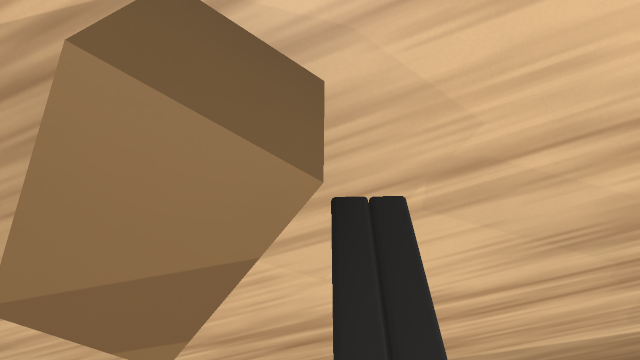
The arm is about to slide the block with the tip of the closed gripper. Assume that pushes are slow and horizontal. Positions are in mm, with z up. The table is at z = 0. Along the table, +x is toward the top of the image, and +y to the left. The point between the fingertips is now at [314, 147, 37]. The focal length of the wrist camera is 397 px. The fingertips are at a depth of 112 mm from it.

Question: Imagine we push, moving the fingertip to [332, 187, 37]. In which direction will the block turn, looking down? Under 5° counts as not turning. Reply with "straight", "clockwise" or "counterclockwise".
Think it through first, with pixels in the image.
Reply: The push goes from [366, 229] to [220, 178].
In the image, it goes mostly left.
The center of mass is at [167, 189]. Projected to the push's height, it's at [156, 210].
The push's line passes above the center of mass.
Pushing left, above the center of mass, turns it counterclockwise.
Answer: counterclockwise

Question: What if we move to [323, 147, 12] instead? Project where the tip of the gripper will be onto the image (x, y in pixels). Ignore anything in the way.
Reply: [362, 157]

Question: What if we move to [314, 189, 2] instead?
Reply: [242, 161]
